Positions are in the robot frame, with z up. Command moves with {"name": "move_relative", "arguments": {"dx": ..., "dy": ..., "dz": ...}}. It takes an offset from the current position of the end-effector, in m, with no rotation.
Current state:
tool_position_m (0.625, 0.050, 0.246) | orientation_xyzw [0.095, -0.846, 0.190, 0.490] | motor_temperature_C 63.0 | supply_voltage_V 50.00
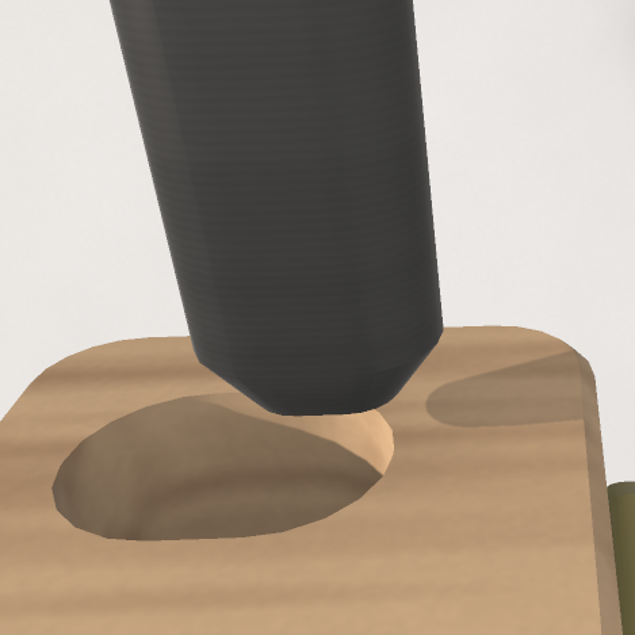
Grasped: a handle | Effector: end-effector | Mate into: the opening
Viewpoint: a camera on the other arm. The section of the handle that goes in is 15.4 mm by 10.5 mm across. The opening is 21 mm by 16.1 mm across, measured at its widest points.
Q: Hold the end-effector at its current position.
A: {"name": "move_relative", "arguments": {"dx": 0.000, "dy": 0.000, "dz": 0.000}}
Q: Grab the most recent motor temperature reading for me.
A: 63.0 C
